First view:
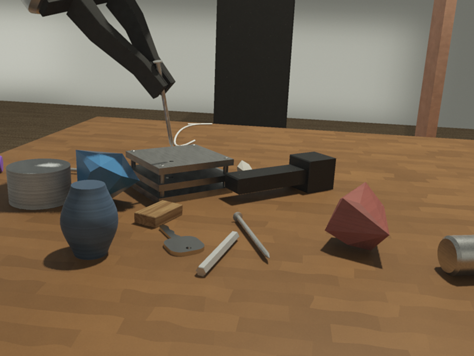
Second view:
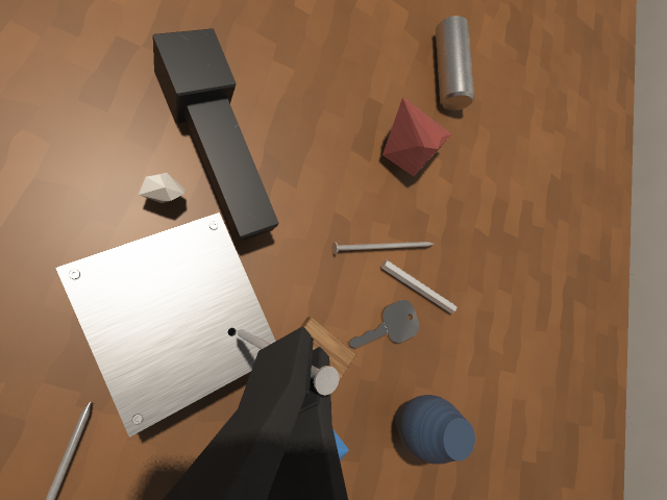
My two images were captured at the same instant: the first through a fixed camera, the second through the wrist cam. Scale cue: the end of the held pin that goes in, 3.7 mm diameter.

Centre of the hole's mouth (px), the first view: (171, 161)
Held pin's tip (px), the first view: (172, 148)
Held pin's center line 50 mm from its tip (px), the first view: (163, 96)
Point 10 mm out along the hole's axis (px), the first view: (171, 150)
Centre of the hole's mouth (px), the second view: (232, 332)
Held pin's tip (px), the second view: (237, 330)
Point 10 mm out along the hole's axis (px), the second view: (235, 332)
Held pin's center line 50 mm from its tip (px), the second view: (282, 356)
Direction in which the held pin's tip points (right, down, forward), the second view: [-0.53, 0.01, 0.85]
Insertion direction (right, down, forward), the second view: [-0.39, 0.18, 0.90]
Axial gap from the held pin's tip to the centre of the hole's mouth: 12.3 mm
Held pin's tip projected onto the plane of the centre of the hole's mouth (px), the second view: (233, 330)
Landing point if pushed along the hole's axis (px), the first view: (172, 161)
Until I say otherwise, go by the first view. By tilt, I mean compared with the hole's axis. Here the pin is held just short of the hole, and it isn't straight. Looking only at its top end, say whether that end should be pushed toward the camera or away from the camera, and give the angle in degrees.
Away from the camera, 10°
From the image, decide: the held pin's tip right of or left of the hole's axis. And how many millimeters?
Right, 0.7 mm
